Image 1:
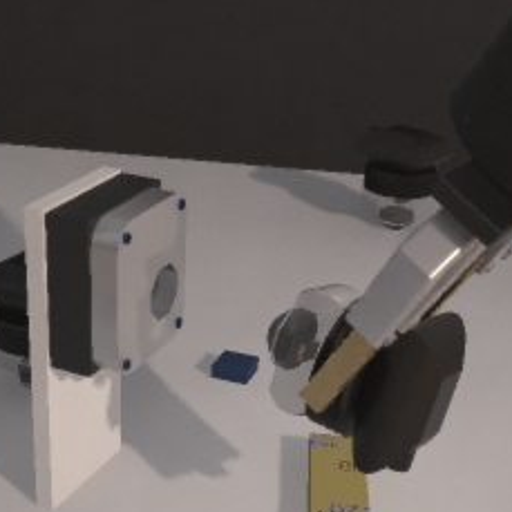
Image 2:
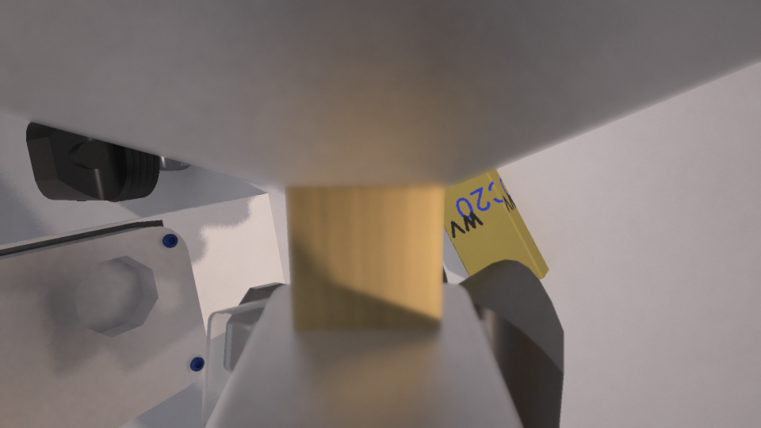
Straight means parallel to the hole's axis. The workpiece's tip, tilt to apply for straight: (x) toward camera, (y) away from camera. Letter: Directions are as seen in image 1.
x
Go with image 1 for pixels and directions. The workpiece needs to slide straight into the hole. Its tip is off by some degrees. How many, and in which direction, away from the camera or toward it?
5 degrees, away from the camera.
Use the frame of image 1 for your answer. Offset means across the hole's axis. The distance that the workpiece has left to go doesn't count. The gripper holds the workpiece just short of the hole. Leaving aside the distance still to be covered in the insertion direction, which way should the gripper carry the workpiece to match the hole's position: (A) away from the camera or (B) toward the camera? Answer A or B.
A
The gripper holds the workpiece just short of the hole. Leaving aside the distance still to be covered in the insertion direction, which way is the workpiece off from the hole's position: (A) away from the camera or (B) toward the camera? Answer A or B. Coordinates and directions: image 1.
B
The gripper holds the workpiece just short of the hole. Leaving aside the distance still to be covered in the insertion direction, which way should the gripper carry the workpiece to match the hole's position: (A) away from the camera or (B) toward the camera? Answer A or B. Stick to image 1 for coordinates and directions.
A
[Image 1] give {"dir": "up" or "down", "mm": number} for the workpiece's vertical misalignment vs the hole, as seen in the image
{"dir": "down", "mm": 4.5}
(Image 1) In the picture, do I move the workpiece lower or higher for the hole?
Move it higher in the picture.
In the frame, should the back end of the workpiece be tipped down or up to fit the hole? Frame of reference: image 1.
up
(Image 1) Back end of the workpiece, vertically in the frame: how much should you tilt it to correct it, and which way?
10°, up
